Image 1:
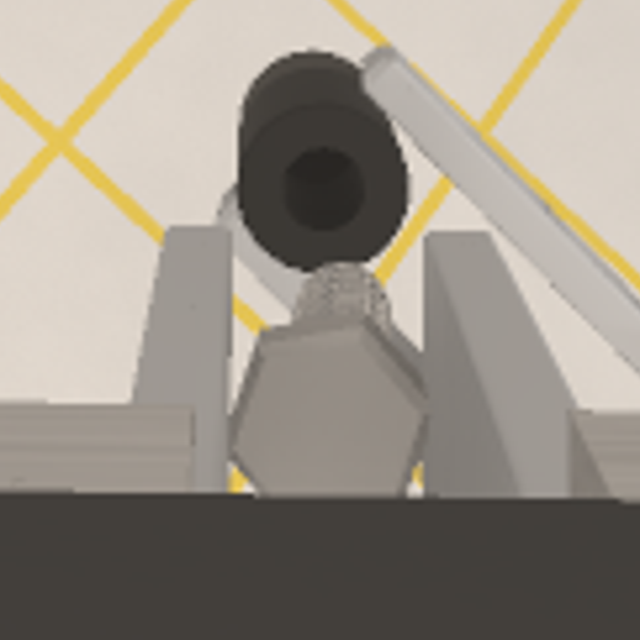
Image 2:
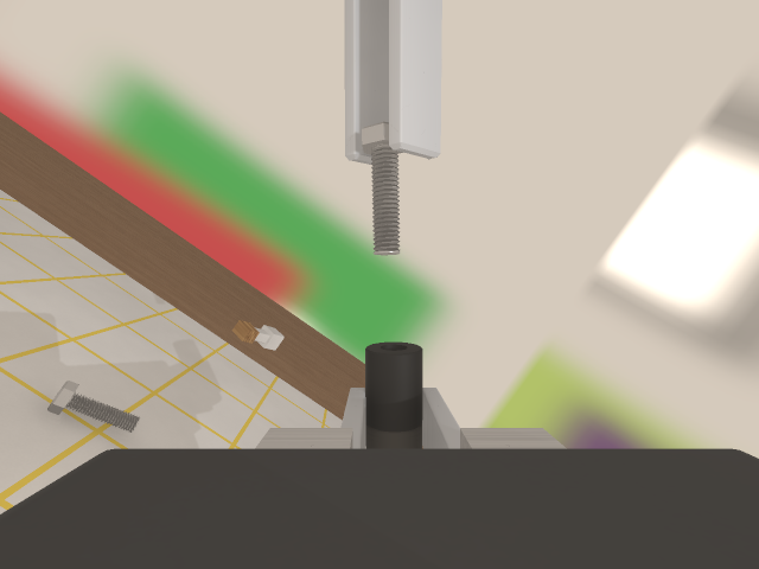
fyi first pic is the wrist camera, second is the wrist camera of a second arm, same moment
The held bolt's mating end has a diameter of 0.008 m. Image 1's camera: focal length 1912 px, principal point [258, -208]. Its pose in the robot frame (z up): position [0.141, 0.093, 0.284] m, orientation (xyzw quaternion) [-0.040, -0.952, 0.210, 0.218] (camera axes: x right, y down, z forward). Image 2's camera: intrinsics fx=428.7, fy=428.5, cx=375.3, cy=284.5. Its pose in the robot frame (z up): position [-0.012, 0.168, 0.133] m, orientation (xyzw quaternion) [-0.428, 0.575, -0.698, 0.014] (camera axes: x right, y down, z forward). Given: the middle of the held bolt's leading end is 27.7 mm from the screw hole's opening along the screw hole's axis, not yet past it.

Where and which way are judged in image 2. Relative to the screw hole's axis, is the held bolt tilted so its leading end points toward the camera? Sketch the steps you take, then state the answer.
Leading end at [386, 254]
30 mm back along its center line: [384, 149]
If it were straight, that would be at [386, 146]
The difference has a component of 2.4 px away from the camera
At about 0.88 px/mm, that's 2.4 / 0.88 = 2.7 mm
Its tail end leans asin(2.7 / 30) = 5° that way, so its leading end points toward the camera
So: Yes
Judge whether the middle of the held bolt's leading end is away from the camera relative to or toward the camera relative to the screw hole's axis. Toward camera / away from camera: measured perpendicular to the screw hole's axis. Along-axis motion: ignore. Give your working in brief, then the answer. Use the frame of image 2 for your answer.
Image 2: leading end at [386, 254], screw hole at [393, 347]
Image 1: leading end at [343, 308], screw hole at [323, 189]
Let g be the gap along the axis, d the offset away from image 2's camera, and s the offset to the right in image 2
s ≈ -2.0 mm
In image 2 it looks 26.3 mm out along the axis: 0.98 g + 0.21 d = 26.3
In image 1 it looks 9.9 mm out along the axis: 0.22 g - 0.82 d - 0.53 s = 9.9
Solving: g = 27.6 mm, d = -3.4 mm
So: Toward
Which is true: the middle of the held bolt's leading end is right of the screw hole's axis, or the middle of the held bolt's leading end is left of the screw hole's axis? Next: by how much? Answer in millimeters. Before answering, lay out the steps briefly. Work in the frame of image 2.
Leading end at [386, 254], screw hole at [393, 347]
Gap along the axis ≈ 27.7 mm
Pushed straight in, it lands at [386, 349]
Its miss has a component of 7.0 px left
Scale that way ≈ 3.41 px/mm
Offset = 7.0 / 3.41 = 2.1 mm
So: 2.1 mm left
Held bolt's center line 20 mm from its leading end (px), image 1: [335, 370]
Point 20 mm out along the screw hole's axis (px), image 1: [331, 240]
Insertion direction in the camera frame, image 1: [0.00, -0.02, 1.00]
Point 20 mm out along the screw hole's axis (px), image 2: [393, 280]
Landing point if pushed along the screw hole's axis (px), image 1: [330, 227]
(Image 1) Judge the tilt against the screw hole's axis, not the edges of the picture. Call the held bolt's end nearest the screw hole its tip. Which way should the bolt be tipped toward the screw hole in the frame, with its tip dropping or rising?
rising
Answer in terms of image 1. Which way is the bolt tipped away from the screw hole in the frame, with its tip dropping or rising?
dropping
